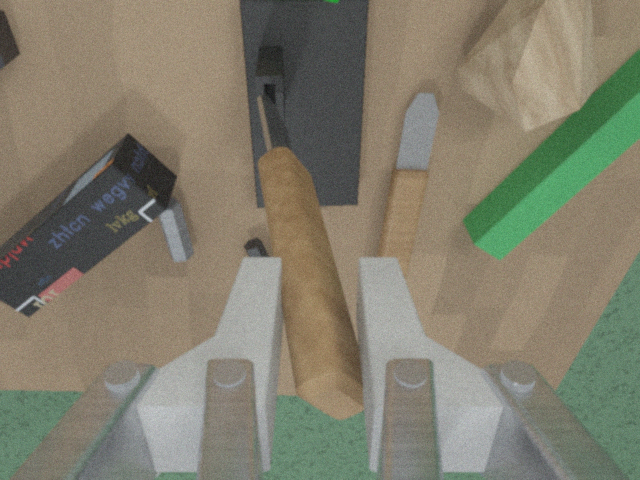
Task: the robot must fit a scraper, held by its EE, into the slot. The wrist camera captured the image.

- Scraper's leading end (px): (269, 99)
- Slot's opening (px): (270, 108)
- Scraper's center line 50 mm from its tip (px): (293, 208)
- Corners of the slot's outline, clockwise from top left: (264, 84), (274, 84), (276, 130), (267, 130)
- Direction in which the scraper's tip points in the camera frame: [-0.18, -0.70, 0.69]
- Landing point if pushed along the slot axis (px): (269, 94)
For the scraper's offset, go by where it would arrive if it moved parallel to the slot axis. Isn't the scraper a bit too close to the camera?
Yes
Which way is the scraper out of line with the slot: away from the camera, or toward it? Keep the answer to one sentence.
It is out of line toward the camera.
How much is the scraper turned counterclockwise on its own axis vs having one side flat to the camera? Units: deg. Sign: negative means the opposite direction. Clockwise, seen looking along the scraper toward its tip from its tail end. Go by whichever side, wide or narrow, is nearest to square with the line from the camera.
23
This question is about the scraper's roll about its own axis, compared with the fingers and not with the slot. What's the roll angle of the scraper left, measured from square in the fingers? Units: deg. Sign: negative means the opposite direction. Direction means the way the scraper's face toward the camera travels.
30
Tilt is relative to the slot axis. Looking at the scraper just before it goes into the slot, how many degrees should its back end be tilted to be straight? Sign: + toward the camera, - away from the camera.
+8°
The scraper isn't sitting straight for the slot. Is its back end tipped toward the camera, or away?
Away
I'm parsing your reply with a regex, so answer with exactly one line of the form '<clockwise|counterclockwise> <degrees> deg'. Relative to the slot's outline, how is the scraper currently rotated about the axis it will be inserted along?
counterclockwise 32 deg
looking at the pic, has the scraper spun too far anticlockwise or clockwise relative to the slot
anticlockwise
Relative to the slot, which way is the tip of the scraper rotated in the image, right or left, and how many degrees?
Left, 8 degrees
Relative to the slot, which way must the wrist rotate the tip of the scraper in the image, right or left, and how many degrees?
Right, 8 degrees
